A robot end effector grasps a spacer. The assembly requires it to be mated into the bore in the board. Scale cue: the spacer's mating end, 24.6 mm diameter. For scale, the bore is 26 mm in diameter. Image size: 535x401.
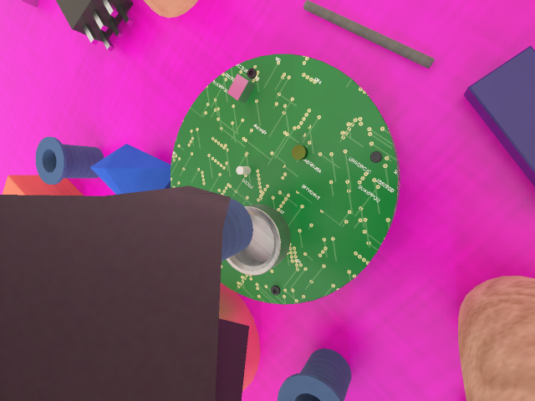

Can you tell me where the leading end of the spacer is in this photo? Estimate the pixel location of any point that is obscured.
[230, 225]

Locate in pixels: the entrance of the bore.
[248, 241]

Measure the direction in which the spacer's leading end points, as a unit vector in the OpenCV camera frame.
[0.51, -0.17, 0.84]

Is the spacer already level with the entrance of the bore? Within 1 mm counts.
no

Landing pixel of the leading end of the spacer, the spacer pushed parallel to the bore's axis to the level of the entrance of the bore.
[247, 221]

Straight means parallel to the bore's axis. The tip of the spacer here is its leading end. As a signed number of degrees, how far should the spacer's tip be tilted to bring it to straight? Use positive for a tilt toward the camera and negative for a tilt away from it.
-7°

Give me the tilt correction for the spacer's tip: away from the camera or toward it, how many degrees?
Away from the camera, 7°

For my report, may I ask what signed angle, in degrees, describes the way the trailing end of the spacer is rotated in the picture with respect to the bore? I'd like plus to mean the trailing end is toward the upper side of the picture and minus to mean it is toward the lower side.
-3°

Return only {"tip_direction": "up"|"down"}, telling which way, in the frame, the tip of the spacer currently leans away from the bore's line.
{"tip_direction": "up"}
